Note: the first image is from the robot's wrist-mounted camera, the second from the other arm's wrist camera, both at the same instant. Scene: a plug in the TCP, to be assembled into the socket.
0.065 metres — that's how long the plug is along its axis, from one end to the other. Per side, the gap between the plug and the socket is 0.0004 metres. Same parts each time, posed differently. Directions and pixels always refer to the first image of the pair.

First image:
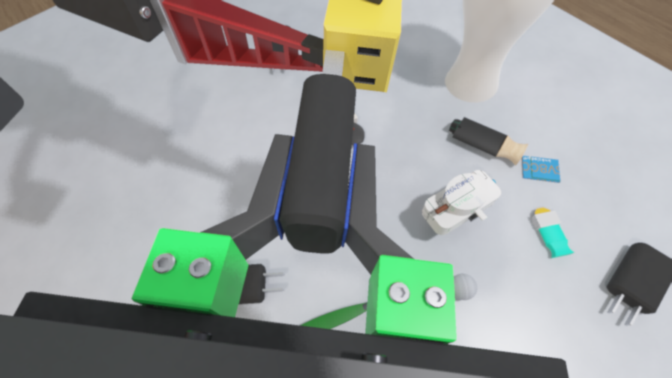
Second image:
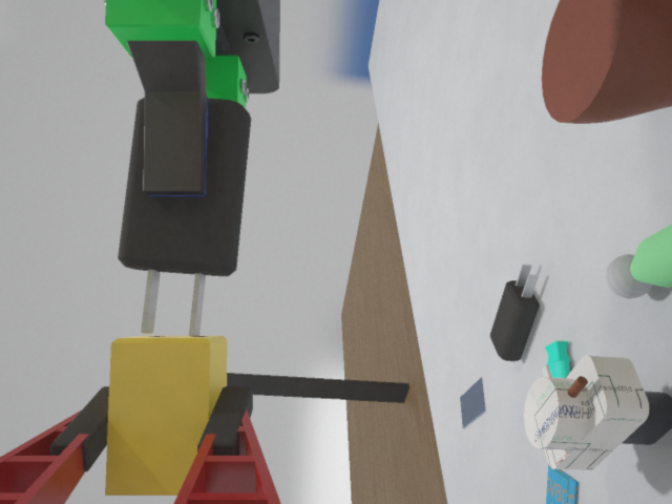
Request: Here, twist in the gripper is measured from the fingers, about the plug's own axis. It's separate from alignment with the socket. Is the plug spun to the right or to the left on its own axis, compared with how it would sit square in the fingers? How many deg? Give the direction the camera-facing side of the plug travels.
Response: 0.1° right
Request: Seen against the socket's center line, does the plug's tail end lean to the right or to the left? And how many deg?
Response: 1.7° right
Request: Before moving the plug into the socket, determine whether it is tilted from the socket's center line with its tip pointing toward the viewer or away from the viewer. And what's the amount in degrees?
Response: 4.2° toward
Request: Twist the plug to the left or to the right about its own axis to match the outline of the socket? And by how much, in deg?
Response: 0.0°
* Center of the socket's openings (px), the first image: [366, 66]

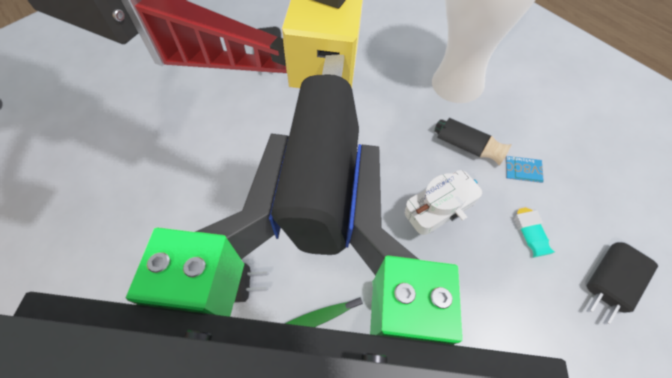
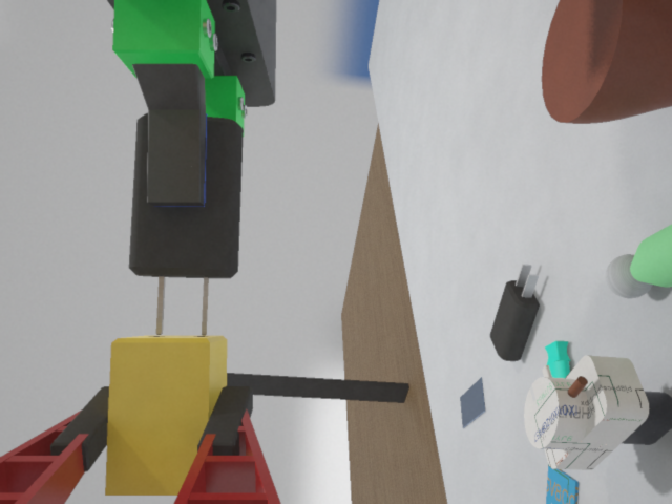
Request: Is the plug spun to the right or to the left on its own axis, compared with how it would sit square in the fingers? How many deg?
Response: 12.2° left
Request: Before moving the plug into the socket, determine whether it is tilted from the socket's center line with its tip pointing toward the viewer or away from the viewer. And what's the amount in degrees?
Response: 1.0° toward
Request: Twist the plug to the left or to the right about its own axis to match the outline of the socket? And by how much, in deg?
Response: 12.2° right
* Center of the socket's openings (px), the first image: [327, 69]

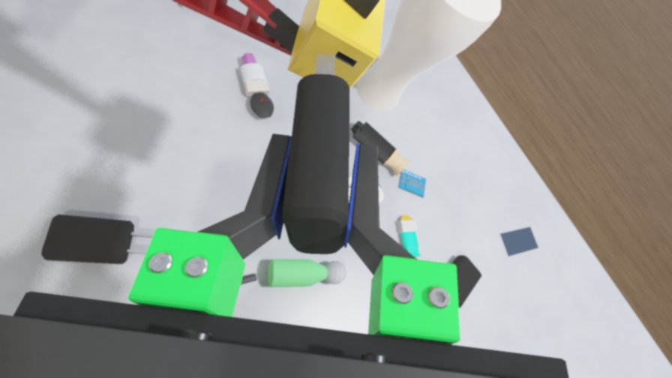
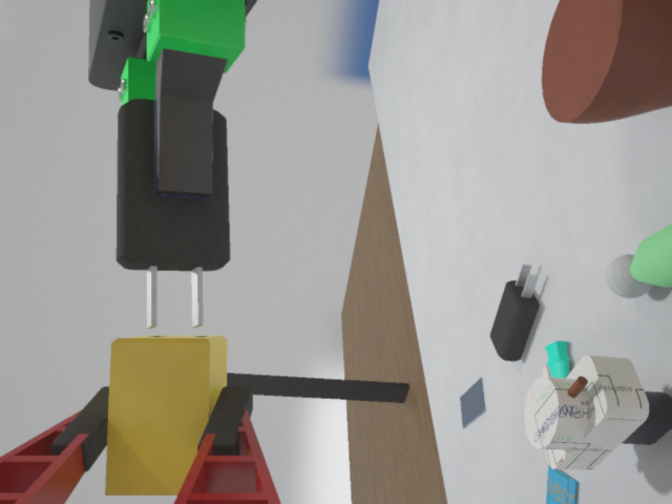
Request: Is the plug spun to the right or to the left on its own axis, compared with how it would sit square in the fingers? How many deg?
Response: 0.7° left
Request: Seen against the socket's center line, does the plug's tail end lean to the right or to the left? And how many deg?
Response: 5.7° right
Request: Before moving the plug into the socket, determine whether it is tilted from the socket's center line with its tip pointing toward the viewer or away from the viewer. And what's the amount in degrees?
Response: 1.7° away
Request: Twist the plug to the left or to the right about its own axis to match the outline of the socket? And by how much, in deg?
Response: 27.2° right
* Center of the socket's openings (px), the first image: [337, 70]

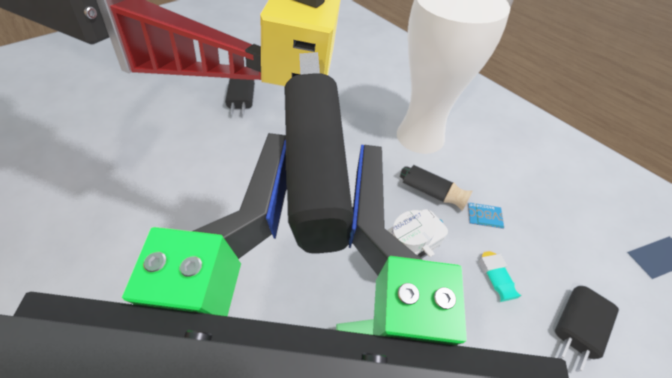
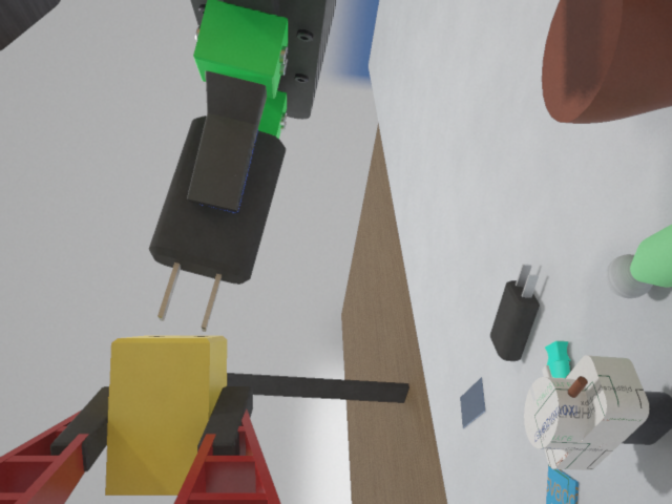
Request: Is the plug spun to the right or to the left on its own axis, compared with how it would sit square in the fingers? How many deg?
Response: 3.7° left
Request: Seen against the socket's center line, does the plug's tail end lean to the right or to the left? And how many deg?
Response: 14.0° right
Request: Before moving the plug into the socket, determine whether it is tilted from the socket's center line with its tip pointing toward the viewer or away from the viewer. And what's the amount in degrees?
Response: 10.5° toward
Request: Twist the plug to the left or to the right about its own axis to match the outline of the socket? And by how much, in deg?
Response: 10.3° right
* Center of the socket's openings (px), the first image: [302, 62]

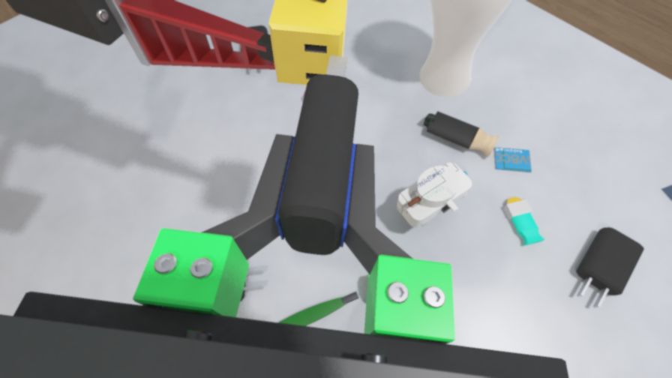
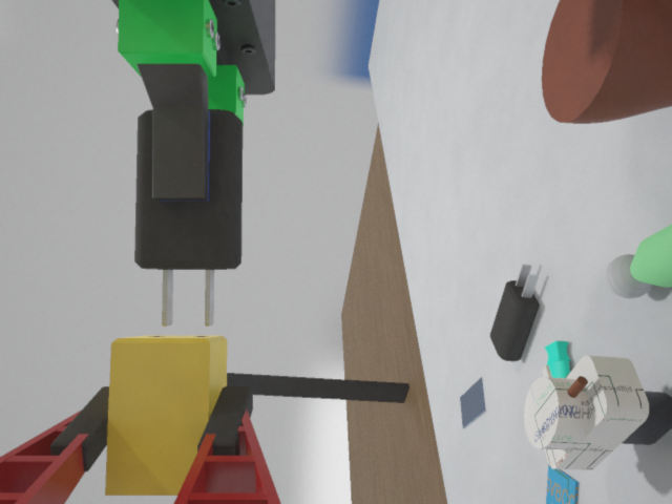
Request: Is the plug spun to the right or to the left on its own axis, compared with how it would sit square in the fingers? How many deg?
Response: 0.0°
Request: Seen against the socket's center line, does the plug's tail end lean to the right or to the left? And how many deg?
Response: 2.4° left
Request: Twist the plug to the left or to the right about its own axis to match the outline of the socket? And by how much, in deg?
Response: 0.2° right
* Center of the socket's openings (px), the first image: [315, 63]

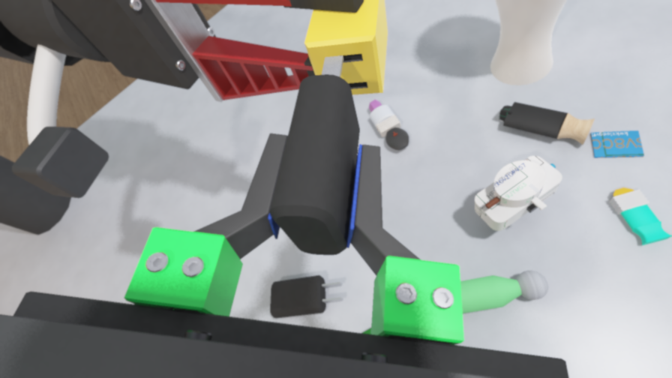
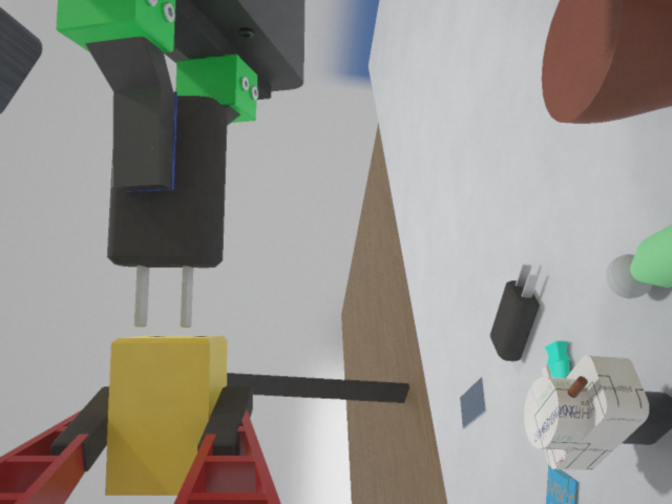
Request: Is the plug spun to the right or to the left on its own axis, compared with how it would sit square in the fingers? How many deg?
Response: 14.1° left
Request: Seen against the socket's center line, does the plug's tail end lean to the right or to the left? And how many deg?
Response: 0.4° right
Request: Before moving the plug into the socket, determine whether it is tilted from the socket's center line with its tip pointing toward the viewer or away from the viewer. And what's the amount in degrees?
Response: 0.5° toward
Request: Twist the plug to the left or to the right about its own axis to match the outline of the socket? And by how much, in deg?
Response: 0.9° left
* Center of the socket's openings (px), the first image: [354, 72]
